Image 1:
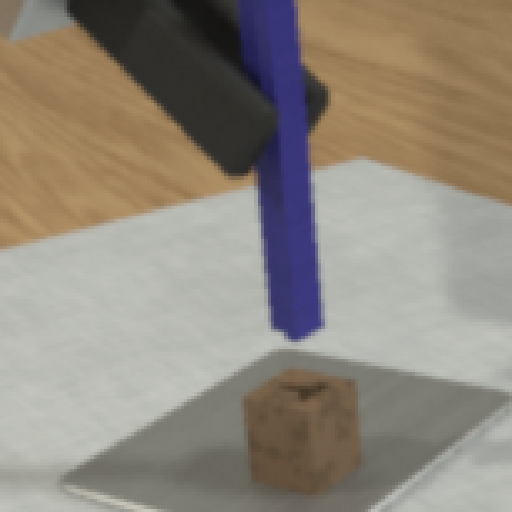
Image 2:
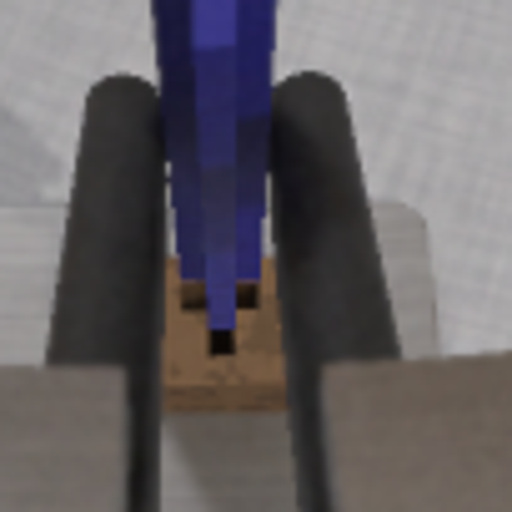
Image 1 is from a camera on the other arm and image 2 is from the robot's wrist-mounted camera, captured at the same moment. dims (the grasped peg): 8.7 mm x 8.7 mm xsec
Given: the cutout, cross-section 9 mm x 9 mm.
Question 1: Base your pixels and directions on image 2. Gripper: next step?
It's lined up and straight, so push it straight in.
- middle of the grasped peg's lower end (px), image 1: (293,331)
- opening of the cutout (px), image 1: (299,388)
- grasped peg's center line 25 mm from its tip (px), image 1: (281,208)
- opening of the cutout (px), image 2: (220,319)
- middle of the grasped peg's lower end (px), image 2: (220,293)
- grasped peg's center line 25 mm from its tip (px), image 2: (219,223)
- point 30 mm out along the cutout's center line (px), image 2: (218,246)
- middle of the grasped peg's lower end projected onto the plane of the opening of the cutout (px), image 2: (221,320)
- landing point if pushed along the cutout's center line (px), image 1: (298,388)
